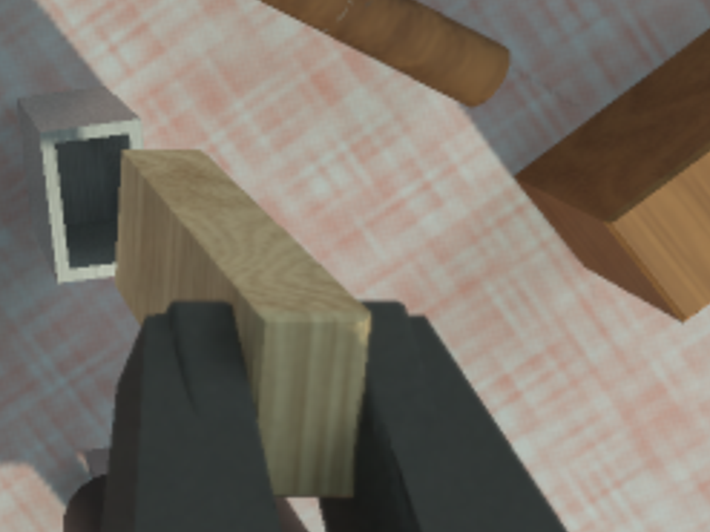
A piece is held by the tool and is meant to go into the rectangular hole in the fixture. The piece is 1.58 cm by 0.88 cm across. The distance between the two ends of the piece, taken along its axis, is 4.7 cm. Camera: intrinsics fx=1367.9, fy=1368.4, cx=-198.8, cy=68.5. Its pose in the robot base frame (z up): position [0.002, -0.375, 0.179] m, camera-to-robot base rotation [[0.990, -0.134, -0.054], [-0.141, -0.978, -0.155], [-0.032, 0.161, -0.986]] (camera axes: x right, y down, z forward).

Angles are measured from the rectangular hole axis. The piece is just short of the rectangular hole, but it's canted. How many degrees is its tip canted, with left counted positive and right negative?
+1.8°

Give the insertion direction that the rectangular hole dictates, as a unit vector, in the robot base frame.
[0.00, 0.00, -1.00]

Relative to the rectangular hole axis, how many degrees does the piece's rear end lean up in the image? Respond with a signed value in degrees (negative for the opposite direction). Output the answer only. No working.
-3.3

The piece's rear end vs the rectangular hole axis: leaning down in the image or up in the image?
Down

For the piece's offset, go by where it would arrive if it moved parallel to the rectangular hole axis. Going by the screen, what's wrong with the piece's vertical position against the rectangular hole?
It's high

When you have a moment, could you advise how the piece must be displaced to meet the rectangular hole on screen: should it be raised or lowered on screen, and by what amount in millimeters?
Lowered, 2.0 mm

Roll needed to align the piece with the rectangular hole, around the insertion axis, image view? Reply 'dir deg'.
ccw 8.1

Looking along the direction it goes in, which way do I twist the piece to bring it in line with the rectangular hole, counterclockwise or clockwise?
Twist it 8.1° counterclockwise.

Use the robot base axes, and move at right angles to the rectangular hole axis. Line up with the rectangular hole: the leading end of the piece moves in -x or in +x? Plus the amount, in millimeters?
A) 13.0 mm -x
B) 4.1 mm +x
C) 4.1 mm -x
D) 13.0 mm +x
C

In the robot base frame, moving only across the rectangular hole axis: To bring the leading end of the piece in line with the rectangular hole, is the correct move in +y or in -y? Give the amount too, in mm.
-y, 1.4 mm

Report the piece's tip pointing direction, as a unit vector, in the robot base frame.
[-0.02, 0.06, -1.00]

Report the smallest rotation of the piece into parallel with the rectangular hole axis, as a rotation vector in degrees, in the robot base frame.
[-3, -1, 0]

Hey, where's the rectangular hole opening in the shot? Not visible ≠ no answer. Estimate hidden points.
(99,201)

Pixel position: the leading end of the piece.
(156,216)

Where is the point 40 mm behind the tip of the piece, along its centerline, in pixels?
(277,370)

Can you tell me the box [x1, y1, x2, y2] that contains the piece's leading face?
[118, 153, 195, 278]

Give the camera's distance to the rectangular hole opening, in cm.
17.3 cm

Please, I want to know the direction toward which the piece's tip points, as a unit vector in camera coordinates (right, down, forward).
[0.00, -0.22, 0.98]

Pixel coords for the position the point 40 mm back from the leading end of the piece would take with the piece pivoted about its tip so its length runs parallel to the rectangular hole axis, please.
(263,344)

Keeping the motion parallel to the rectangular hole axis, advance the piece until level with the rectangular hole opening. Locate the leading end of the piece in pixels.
(131,186)
